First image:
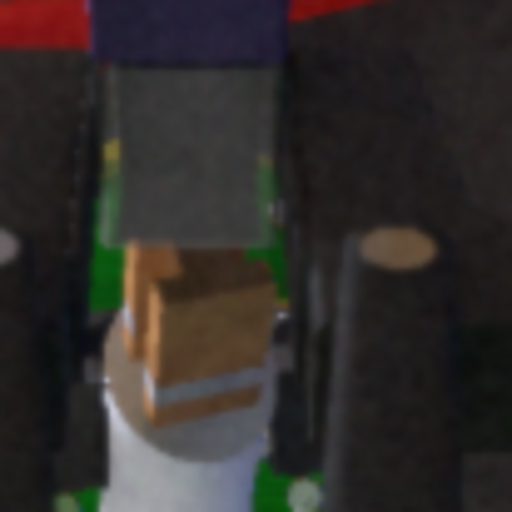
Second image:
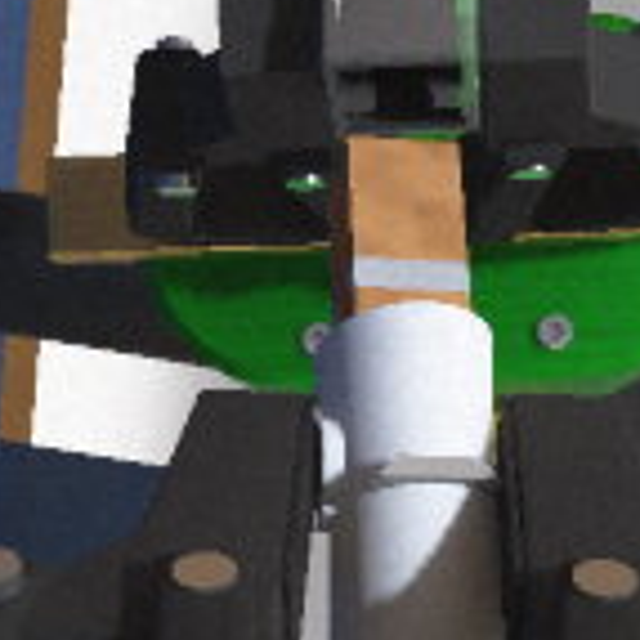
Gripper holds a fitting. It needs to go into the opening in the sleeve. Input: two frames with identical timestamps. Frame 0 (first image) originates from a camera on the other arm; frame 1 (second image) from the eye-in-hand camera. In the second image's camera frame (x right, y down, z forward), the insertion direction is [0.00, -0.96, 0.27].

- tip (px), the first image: (201, 248)
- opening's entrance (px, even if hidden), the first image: (188, 187)
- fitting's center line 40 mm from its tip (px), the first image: (179, 480)
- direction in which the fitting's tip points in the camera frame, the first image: [0.05, -0.63, -0.78]
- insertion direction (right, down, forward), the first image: [0.00, -0.69, -0.73]
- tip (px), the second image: (390, 169)
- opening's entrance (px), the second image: (401, 100)
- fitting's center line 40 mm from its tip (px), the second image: (415, 576)
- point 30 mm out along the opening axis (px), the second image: (404, 403)
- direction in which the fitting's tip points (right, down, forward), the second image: [-0.04, -0.94, 0.35]
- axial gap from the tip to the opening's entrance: 7 mm
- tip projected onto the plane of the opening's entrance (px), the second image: (390, 106)
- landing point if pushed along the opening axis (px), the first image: (202, 196)
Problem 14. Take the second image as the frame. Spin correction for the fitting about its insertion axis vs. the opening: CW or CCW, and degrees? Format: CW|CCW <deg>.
CCW 16
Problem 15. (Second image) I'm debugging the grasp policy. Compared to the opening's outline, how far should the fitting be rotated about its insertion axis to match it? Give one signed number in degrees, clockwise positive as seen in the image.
-16°
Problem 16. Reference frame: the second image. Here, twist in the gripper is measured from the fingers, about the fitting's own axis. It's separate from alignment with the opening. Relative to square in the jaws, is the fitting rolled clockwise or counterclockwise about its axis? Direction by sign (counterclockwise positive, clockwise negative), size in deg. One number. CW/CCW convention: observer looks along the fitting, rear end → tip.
-13
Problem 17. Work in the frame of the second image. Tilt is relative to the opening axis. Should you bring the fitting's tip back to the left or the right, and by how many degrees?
The right, 3°
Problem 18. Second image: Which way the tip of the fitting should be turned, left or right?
It should be turned to the right.
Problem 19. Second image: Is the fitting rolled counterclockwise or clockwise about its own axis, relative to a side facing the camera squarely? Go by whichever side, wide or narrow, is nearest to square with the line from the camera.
clockwise
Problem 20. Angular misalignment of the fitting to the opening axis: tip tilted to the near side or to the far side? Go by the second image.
far side
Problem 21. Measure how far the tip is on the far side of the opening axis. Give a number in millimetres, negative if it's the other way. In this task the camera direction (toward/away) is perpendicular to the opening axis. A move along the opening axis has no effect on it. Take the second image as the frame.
1
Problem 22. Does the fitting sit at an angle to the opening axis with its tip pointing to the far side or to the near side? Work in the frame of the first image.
near side
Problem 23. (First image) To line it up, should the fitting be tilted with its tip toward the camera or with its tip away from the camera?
Tilt it 5° with its tip away from the camera.
